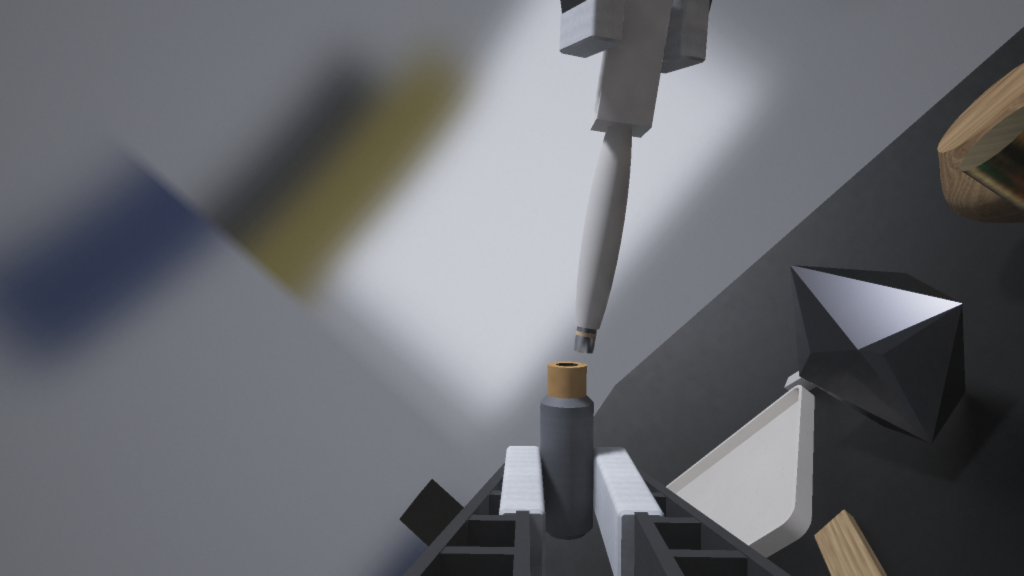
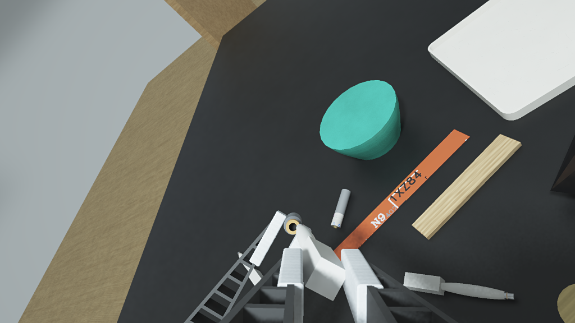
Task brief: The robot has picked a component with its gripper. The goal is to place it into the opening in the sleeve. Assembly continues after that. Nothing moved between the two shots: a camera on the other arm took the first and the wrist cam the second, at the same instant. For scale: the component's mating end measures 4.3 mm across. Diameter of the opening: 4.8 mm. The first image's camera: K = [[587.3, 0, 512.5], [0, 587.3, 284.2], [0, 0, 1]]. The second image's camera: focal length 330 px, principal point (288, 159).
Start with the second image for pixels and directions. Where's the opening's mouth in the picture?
(292, 227)
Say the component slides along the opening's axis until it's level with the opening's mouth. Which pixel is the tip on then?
(299, 227)
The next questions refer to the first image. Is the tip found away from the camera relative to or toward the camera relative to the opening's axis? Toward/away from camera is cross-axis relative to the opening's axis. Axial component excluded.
away
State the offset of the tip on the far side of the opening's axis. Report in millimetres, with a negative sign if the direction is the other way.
2
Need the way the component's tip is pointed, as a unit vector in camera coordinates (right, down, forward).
[-0.15, 0.99, 0.06]
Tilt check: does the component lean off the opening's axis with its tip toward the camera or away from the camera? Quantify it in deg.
1.4 deg away
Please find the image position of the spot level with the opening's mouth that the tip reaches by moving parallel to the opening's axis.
(583, 363)
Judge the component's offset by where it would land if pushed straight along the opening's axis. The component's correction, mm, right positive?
-3 mm
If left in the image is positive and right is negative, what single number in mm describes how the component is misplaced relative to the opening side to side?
-3 mm
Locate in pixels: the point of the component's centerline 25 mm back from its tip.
(602, 235)
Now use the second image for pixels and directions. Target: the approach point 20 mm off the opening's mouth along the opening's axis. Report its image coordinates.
(292, 231)
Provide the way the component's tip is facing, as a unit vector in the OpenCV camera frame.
[-0.09, -0.03, 1.00]
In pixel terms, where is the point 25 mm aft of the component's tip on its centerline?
(306, 239)
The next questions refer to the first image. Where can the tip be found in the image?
(583, 351)
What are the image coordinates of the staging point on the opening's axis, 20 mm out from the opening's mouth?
(567, 269)
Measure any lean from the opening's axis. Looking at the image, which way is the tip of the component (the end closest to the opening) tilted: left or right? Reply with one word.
left
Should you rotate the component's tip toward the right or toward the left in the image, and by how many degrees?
Toward the right, 8.8°
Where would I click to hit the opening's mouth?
(567, 364)
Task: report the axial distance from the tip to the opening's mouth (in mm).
3
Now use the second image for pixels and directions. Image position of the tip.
(299, 227)
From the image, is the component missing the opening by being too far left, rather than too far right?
No
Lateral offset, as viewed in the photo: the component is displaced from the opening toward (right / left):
Right
